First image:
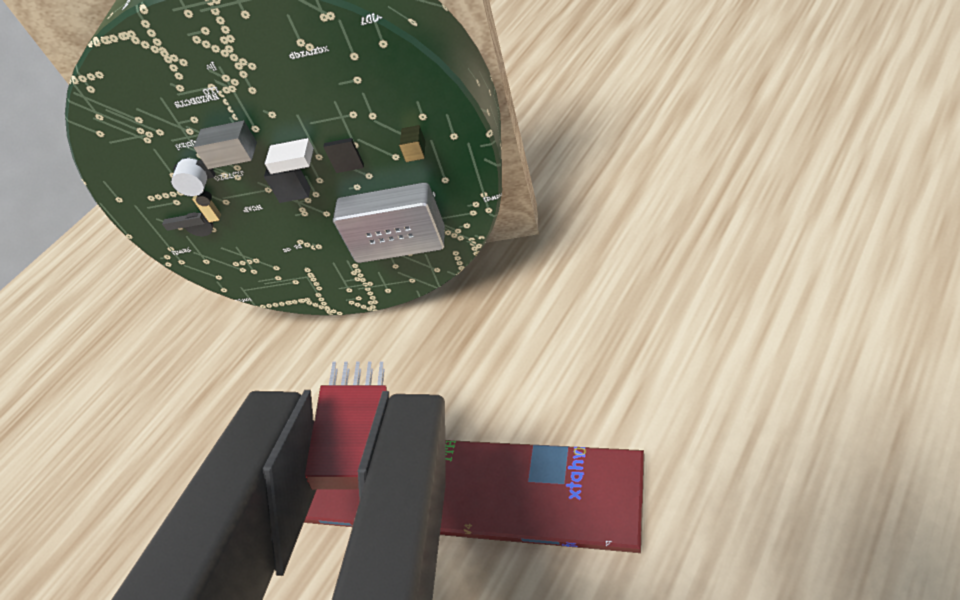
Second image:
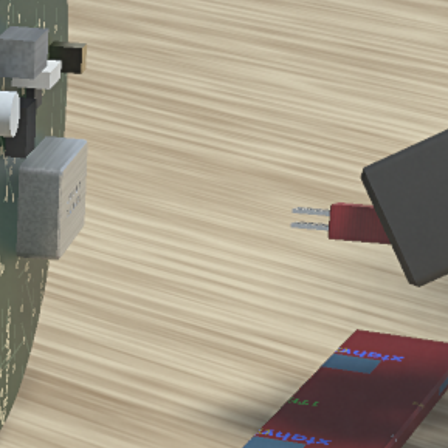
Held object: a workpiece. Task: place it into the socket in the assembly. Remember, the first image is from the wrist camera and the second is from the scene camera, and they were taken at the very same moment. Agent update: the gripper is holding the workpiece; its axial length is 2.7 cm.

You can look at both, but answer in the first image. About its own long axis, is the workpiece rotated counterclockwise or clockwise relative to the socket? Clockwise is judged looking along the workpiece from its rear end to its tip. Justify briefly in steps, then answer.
Across its tip, its midline runs from (333,365) to (384,366)
Matched to the socket, that would run from (335,369) to (382,362)
So it's rolled about 13° clockwise
Answer: Clockwise
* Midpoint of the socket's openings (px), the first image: (389,235)
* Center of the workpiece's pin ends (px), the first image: (358,366)
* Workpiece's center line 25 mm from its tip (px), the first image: (344,473)
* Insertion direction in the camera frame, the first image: [0.00, -0.77, 0.63]
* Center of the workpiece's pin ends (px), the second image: (294,217)
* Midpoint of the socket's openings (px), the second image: (73,199)
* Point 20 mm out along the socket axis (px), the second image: (184,208)
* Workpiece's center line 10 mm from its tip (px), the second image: (351,222)
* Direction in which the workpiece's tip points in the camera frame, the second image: [-0.98, -0.08, 0.16]
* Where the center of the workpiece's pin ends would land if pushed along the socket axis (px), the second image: (70,197)
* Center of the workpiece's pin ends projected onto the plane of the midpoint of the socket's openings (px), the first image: (376,234)
